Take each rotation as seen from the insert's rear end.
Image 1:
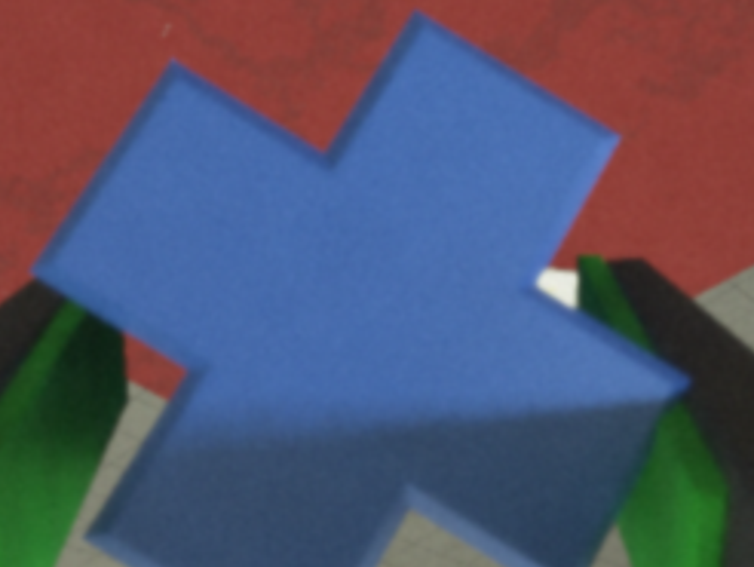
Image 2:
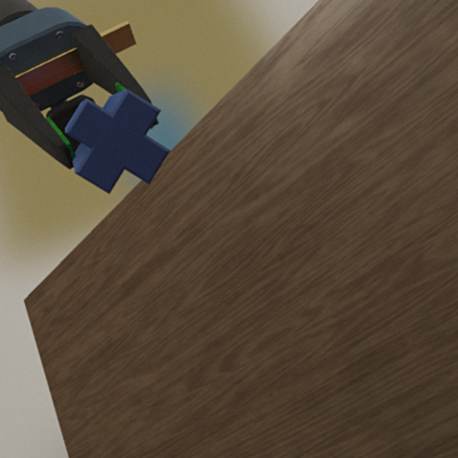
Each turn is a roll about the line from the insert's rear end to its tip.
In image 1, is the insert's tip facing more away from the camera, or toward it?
away
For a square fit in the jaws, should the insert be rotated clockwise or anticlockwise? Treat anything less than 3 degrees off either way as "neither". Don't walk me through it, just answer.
anticlockwise
